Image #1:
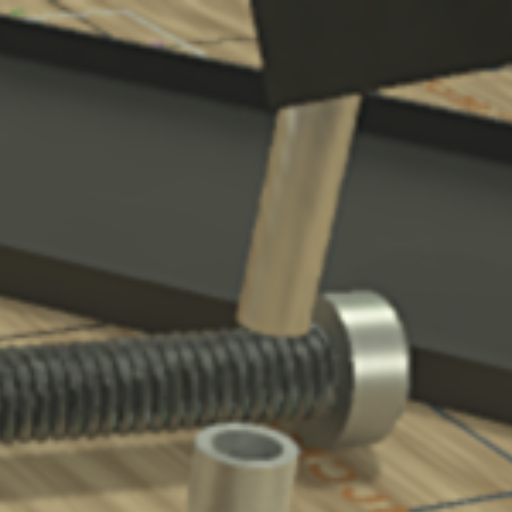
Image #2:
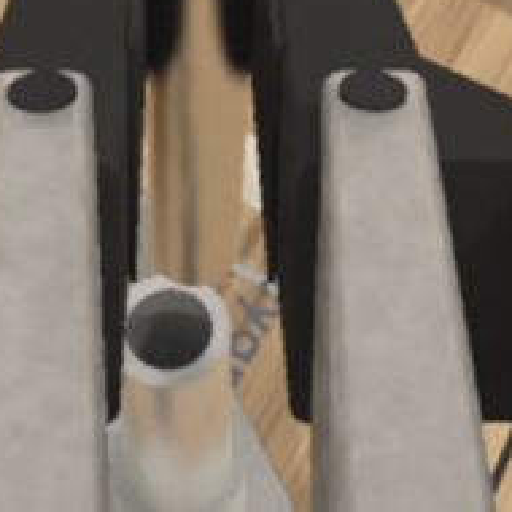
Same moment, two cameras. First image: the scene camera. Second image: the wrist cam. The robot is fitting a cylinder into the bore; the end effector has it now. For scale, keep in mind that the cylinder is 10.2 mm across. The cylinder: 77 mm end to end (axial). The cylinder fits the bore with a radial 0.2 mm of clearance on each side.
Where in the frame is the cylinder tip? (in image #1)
(272, 322)

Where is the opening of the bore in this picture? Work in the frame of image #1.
(247, 445)

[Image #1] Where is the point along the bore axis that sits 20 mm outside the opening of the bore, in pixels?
(268, 313)

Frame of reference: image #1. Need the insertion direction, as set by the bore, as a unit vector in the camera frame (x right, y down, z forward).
[-0.06, 0.84, 0.54]

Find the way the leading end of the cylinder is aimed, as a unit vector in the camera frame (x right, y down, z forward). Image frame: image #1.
[-0.11, 0.84, 0.53]

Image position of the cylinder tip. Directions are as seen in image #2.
(194, 245)

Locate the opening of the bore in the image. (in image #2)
(169, 328)

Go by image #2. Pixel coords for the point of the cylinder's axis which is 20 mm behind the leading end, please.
(196, 147)

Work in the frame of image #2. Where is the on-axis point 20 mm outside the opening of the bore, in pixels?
(163, 237)

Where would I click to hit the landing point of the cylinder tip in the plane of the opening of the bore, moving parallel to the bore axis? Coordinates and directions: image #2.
(197, 324)

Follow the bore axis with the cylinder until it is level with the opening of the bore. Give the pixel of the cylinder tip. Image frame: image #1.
(254, 436)

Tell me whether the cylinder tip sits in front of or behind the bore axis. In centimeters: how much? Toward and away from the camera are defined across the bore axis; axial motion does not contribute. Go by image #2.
0.0 cm

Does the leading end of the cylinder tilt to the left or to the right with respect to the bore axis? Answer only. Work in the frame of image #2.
Left

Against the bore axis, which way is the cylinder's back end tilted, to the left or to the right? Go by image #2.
Right

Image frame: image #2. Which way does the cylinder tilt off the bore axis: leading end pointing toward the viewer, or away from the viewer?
Away

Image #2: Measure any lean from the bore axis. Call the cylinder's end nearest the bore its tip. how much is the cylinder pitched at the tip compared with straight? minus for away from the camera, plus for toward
-2°

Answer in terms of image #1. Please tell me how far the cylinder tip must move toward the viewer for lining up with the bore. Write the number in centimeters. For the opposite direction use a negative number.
0.3
